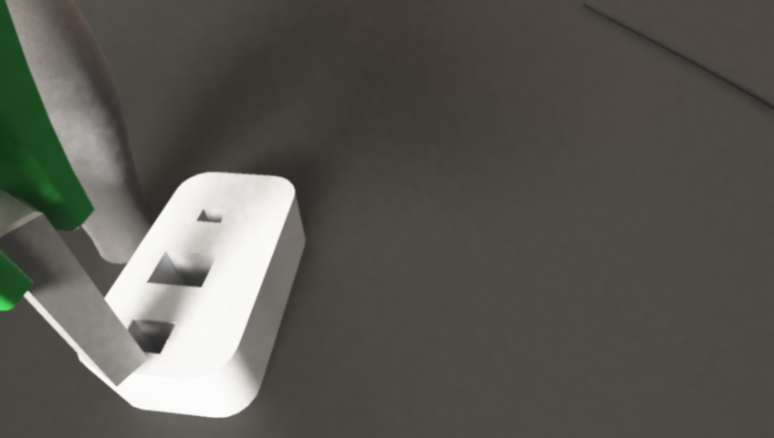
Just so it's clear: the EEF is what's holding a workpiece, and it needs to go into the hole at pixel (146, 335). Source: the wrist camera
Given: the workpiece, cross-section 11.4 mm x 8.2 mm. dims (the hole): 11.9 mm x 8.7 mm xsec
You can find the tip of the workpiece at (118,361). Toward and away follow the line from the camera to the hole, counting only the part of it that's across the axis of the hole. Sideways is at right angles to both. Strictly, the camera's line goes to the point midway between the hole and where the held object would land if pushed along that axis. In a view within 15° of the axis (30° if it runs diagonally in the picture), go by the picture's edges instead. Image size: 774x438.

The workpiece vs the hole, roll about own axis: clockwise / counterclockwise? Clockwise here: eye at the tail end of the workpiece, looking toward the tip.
clockwise

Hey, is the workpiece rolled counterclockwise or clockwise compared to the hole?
clockwise

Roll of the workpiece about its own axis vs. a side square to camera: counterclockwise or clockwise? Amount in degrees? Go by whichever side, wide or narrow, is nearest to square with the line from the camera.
counterclockwise, 7.7 degrees

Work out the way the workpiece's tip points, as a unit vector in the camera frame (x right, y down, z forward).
[-0.04, 0.71, 0.70]

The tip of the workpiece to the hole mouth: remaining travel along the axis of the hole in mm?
4 mm

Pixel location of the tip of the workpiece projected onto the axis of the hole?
(138,326)

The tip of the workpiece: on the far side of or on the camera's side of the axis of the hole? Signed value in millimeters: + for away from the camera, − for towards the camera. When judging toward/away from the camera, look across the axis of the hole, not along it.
-5

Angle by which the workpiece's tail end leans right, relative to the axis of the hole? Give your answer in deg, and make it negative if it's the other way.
3.2

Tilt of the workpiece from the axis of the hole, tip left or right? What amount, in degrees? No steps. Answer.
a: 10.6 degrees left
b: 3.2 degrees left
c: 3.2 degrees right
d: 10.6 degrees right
b

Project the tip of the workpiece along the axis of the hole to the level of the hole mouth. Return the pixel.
(126,369)

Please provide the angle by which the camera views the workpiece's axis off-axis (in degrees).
38.3 degrees

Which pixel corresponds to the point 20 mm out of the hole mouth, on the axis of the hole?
(109,291)

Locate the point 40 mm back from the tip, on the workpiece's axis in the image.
(25,249)
